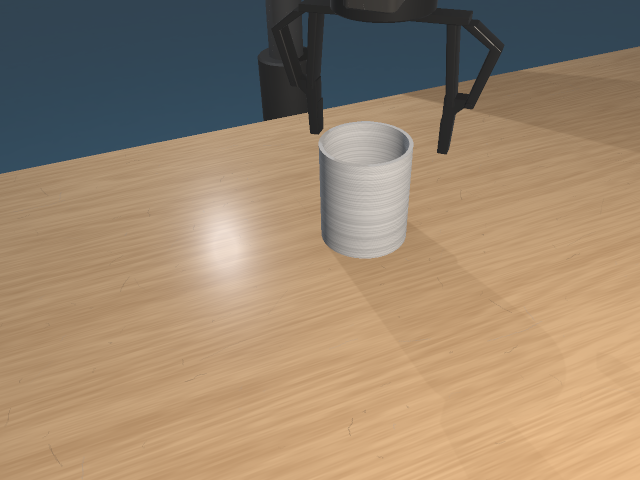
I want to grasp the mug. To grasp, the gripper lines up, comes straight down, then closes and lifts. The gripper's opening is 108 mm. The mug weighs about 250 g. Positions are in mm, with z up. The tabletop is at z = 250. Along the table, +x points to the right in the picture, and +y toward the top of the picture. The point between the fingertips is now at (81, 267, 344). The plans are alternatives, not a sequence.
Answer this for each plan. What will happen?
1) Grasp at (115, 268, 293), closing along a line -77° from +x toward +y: It slips out as the fingers close.
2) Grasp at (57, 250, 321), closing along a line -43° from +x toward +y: It's held firmly, and lifts cleanly.
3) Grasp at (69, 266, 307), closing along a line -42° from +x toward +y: It's held firmly, and lifts cleanly.
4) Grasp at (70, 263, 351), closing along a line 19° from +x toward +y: The fingers miss it, and close on air.
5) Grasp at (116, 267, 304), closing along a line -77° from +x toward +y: A finger catches its edge, and pushes it aside.
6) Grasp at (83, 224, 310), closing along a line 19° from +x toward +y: It slips out as the fingers close.
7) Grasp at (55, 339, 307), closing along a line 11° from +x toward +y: The fingers miss it, and close on air.
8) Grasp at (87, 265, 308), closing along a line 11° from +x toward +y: A finger hits the mug on the way in.
